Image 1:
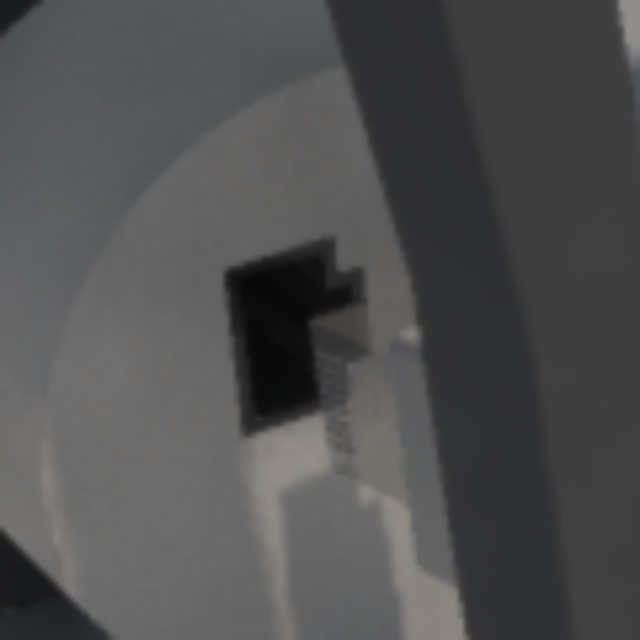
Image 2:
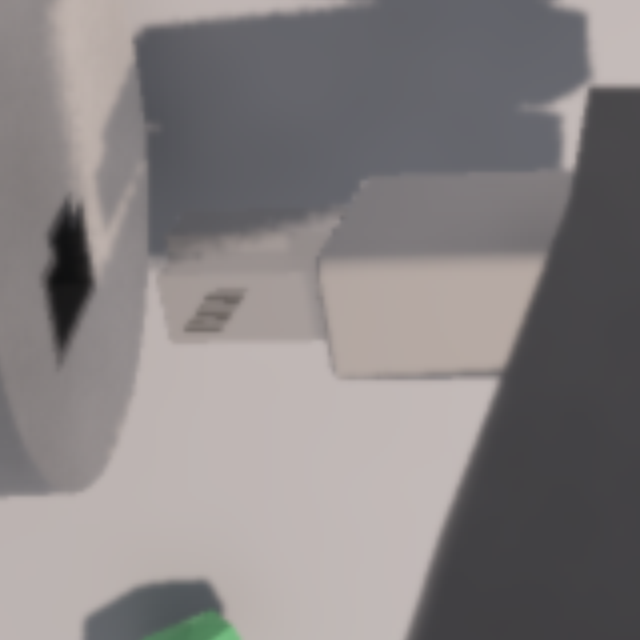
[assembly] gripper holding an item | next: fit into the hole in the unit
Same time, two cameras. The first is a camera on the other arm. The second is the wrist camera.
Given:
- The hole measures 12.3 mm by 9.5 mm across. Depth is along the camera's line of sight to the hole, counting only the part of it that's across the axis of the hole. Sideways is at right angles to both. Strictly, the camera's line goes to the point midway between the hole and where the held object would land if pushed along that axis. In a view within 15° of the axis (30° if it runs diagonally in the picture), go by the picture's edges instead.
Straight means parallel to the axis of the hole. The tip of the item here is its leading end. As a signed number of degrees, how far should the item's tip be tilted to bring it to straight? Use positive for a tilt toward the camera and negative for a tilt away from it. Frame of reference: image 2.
+10°

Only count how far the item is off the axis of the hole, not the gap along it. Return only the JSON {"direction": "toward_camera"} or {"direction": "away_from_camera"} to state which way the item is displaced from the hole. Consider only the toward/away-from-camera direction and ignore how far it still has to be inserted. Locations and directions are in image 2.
{"direction": "toward_camera"}

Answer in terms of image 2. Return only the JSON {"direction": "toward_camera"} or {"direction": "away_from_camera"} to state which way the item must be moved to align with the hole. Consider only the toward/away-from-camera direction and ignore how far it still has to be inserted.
{"direction": "away_from_camera"}

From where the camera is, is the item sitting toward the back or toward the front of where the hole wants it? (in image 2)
front
